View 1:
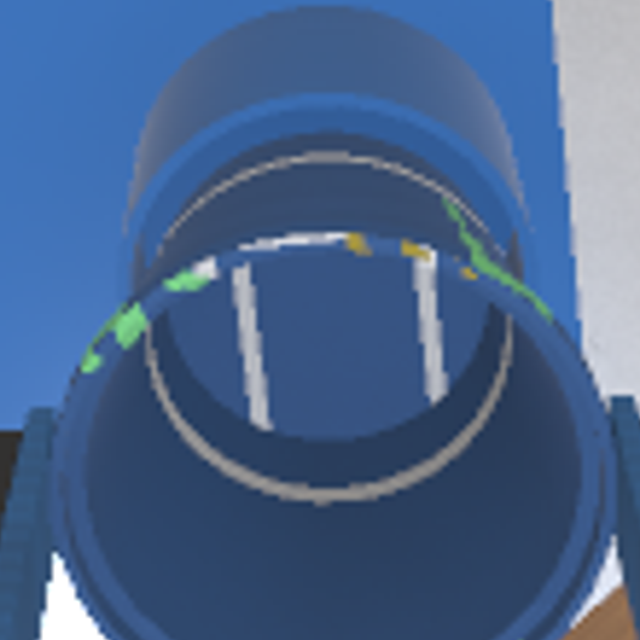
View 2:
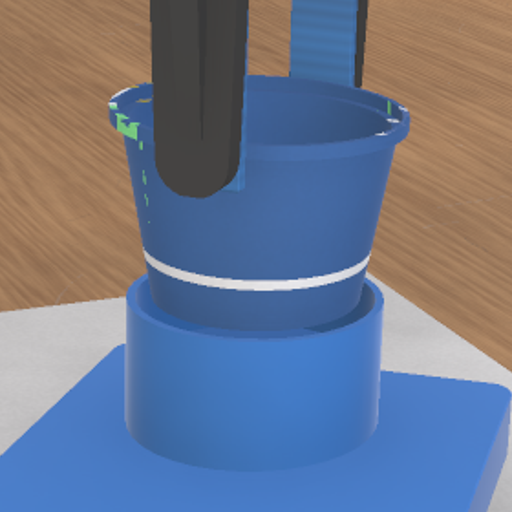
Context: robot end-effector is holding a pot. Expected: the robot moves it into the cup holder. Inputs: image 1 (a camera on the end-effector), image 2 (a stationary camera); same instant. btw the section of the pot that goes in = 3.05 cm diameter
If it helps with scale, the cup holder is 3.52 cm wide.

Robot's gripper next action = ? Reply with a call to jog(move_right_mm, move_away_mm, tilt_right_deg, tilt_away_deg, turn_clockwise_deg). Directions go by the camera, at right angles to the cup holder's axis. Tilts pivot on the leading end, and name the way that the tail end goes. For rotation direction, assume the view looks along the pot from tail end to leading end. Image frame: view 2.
jog(0.1, 0.0, 0, 0, 0)
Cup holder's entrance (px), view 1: [327, 289]
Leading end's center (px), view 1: [327, 290]
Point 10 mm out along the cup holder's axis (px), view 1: [329, 352]
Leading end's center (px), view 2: [257, 294]
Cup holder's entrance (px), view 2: [257, 295]
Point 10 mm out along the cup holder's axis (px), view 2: [259, 232]
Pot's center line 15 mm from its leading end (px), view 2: [259, 198]
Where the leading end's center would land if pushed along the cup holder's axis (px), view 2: [256, 295]
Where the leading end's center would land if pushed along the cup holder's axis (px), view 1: [327, 289]
